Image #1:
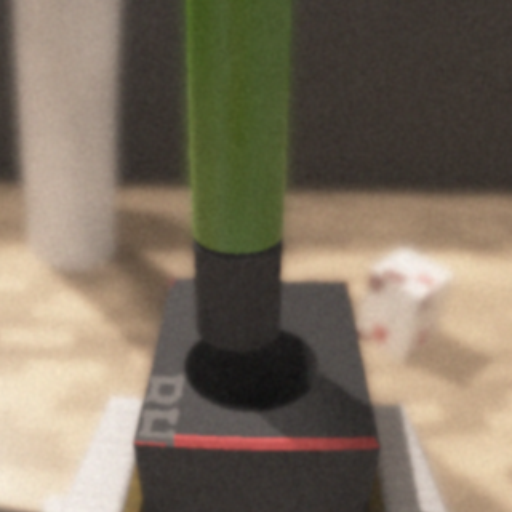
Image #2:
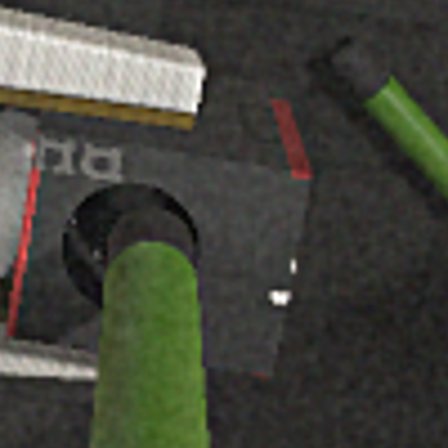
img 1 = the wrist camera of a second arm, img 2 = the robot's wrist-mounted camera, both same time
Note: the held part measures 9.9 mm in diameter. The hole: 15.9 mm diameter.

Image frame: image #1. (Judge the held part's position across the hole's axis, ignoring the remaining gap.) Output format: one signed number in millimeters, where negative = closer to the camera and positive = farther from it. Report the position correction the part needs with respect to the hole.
-2
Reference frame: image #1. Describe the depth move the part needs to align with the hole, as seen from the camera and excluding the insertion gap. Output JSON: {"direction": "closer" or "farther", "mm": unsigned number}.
{"direction": "closer", "mm": 2}
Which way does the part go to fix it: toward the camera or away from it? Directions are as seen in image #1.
Toward the camera, 2 mm.
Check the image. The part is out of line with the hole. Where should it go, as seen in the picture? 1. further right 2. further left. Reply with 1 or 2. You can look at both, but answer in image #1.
1
